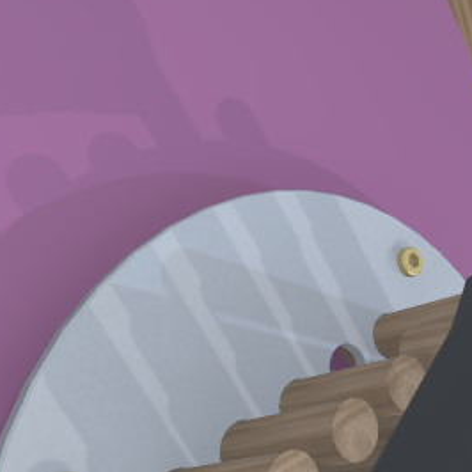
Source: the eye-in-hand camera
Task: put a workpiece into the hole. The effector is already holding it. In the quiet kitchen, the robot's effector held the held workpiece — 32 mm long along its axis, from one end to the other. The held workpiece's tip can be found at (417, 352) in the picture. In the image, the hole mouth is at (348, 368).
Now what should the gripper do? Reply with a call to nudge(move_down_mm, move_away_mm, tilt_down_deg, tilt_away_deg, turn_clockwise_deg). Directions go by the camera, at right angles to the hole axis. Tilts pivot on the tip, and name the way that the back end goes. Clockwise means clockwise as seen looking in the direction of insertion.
nudge(0.0, 0.0, -3, 2, 0)
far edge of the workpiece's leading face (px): (434, 348)
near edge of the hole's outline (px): (329, 372)
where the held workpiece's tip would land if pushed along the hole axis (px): (348, 368)
